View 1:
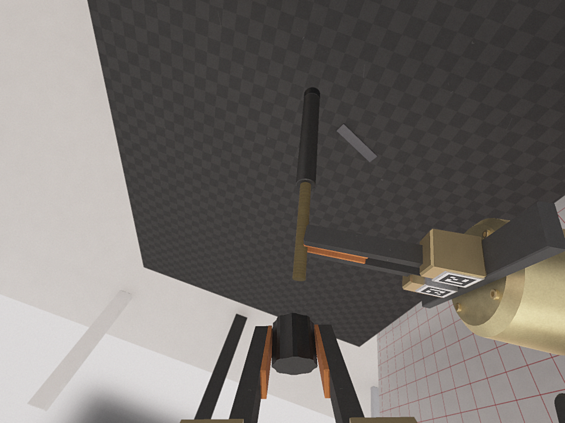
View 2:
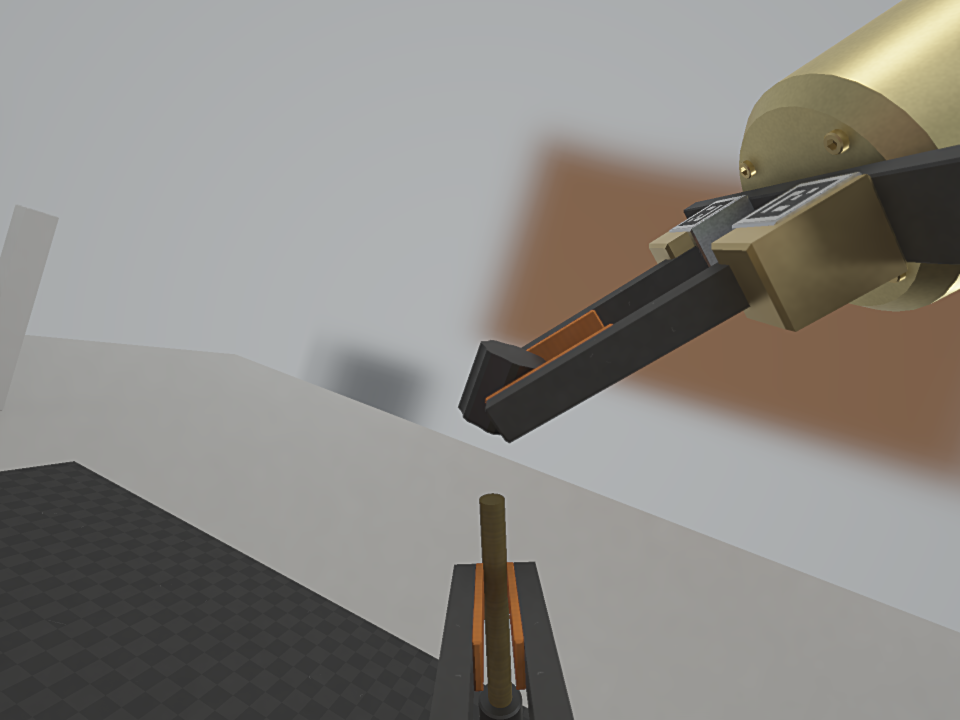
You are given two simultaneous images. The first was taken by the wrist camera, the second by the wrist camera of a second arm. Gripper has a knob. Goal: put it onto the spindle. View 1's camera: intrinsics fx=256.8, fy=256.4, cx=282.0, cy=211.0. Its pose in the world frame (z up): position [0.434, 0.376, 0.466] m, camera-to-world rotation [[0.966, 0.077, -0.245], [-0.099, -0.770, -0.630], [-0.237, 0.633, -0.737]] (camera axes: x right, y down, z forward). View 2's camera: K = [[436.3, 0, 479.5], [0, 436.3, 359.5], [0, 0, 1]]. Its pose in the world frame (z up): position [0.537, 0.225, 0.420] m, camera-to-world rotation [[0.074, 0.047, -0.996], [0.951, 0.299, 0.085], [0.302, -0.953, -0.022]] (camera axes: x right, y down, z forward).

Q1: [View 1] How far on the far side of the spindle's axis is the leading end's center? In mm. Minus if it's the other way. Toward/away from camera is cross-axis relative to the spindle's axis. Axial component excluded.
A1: -1
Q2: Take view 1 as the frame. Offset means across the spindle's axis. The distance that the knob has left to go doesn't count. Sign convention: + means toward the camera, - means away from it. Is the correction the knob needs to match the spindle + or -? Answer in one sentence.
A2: The correction is -.
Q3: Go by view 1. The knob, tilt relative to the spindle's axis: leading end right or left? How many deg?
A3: left, 6°
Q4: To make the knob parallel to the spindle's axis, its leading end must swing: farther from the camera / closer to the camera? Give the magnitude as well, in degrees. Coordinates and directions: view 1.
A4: closer, 22°
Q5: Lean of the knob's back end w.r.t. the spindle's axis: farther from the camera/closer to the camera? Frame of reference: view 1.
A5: closer
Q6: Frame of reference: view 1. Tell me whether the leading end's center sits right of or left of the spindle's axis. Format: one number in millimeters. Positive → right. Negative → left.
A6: -1
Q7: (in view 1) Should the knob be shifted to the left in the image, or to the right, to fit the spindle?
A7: It should be shifted to the right.
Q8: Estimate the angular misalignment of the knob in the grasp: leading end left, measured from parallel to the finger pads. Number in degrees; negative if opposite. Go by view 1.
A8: 0
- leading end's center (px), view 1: [293, 323]
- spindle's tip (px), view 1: [298, 279]
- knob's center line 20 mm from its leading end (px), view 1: [294, 364]
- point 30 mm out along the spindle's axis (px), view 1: [294, 336]
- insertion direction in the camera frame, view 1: [0.10, -0.87, 0.49]
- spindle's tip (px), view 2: [491, 498]
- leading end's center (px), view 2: [492, 419]
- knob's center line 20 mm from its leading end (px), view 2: [515, 356]
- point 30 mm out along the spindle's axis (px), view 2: [487, 400]
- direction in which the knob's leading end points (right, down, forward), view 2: [-0.32, 0.91, 0.26]
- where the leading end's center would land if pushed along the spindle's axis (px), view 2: [495, 496]
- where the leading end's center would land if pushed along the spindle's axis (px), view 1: [296, 278]
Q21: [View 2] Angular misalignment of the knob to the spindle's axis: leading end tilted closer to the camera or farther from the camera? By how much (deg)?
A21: farther, 8°
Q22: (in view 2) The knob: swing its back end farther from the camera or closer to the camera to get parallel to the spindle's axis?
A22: farther
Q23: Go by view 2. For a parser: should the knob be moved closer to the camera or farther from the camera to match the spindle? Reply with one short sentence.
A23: It should be moved closer to the camera.
